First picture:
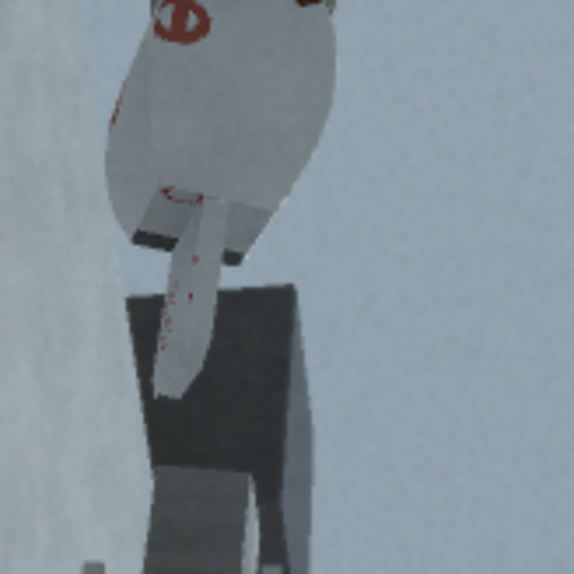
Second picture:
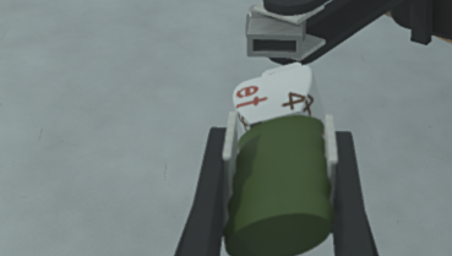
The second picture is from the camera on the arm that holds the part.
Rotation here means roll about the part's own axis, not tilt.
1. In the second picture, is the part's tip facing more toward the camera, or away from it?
away
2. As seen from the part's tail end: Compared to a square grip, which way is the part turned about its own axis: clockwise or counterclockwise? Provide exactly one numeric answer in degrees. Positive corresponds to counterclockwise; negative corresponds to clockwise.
18
